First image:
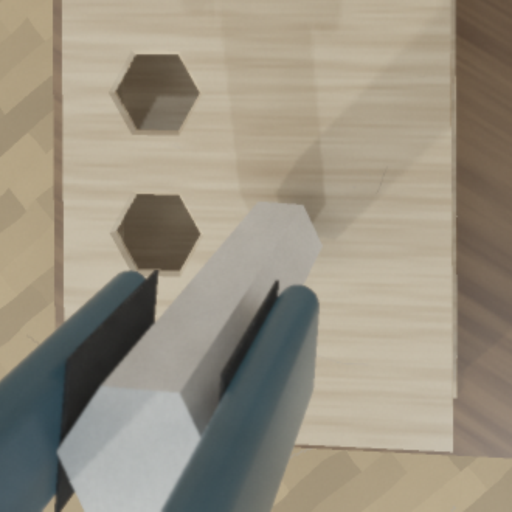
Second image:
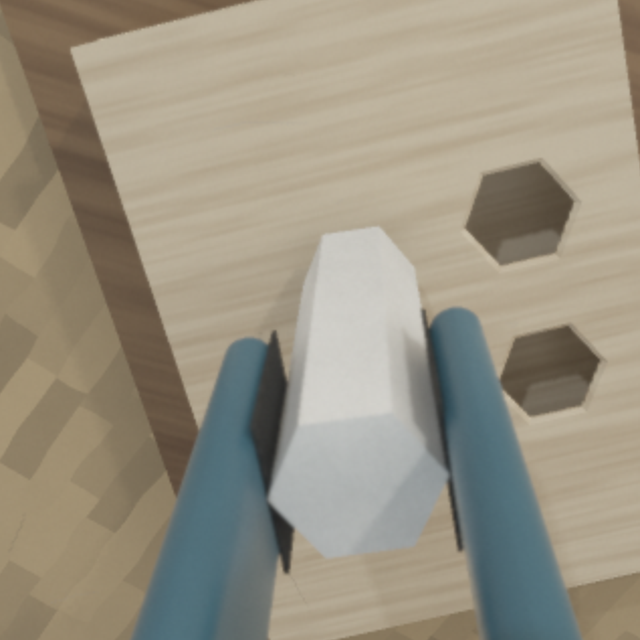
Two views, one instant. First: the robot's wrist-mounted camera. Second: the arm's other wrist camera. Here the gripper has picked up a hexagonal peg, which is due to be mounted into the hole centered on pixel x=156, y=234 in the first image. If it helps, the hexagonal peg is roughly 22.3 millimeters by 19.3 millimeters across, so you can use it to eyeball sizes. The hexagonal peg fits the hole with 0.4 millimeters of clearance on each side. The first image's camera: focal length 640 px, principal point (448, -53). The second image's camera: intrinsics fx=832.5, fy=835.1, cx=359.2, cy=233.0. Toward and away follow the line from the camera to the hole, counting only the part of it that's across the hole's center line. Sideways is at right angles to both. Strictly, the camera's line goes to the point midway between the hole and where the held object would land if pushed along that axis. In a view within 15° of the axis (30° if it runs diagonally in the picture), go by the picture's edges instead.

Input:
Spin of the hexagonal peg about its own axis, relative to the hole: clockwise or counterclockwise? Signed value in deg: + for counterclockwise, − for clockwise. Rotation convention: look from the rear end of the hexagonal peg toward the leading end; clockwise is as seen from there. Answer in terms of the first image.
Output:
-4
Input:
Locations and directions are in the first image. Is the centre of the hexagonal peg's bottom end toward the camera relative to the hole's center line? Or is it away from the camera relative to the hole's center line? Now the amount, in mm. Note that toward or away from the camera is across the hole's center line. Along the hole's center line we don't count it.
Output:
toward, 25.4 mm
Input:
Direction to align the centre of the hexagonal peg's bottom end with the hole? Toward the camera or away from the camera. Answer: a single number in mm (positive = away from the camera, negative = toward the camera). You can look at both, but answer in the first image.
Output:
25.4
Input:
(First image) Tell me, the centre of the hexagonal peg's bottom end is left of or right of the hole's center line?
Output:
right
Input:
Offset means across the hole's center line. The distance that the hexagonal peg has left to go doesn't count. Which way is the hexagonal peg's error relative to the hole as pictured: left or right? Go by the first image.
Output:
Right
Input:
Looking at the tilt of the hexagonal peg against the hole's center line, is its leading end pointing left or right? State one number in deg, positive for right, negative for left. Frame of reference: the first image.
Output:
-1
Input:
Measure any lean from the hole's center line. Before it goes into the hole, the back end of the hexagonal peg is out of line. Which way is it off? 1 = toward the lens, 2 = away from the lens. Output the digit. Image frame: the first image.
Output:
1
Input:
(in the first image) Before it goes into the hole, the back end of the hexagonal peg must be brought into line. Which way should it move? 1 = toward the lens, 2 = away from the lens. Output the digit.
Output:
2
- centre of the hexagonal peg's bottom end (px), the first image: (277, 242)
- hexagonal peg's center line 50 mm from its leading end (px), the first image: (190, 374)
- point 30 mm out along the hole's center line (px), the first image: (82, 297)
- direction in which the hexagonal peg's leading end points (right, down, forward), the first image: [0.03, 0.02, 1.00]
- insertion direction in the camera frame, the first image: [0.07, 0.00, 1.00]
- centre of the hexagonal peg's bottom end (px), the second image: (358, 276)
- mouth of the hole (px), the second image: (520, 216)
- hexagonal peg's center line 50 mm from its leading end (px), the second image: (358, 408)
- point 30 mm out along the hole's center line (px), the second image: (559, 266)
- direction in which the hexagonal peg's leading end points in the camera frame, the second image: [0.00, -0.33, 0.95]
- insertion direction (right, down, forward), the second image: [-0.04, -0.30, 0.95]
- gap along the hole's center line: 6.8 mm
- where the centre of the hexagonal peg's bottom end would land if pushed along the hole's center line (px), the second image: (357, 264)
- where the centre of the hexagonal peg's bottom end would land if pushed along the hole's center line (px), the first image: (286, 230)
